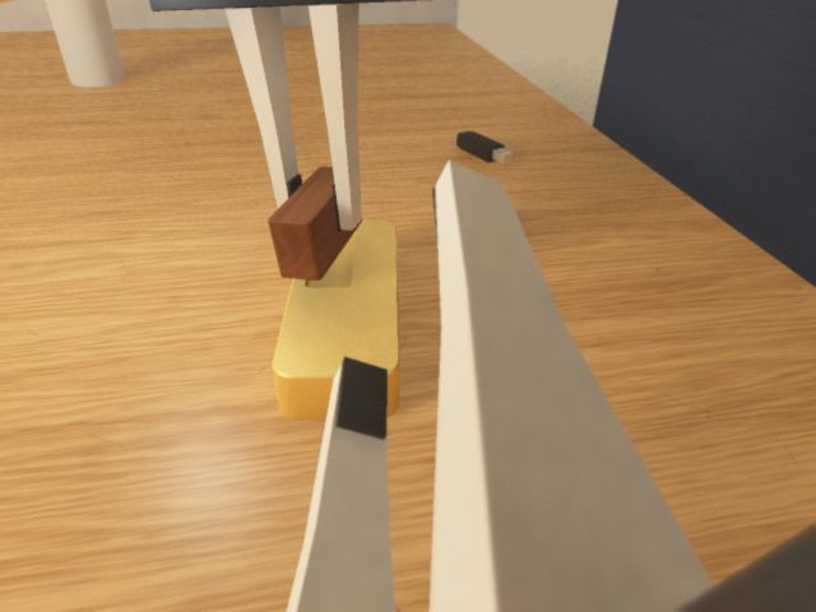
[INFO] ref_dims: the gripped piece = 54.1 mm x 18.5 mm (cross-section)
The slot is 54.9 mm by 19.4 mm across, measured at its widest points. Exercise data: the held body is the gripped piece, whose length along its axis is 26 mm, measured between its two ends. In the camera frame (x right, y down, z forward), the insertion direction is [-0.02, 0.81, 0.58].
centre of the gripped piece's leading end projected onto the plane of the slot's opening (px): (325, 259)
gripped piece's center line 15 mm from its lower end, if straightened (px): (322, 215)

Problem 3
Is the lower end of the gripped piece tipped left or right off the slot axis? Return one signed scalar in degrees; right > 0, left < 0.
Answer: +5.0

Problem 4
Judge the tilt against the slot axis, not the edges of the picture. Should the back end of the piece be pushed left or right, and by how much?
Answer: Right, 5.0°

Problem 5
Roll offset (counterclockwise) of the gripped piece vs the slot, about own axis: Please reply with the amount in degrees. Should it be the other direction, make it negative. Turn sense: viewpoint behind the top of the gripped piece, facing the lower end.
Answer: -16.7

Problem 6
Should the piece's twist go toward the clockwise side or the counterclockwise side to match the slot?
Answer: counterclockwise
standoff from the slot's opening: 7 mm
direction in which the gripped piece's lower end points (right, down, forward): [0.07, 0.81, 0.58]

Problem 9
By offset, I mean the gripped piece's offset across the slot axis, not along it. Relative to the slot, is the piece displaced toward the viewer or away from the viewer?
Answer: Toward the viewer

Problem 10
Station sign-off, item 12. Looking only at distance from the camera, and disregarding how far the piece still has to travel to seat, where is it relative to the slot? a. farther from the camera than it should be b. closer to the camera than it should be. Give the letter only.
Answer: b
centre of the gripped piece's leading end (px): (324, 246)
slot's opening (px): (332, 254)
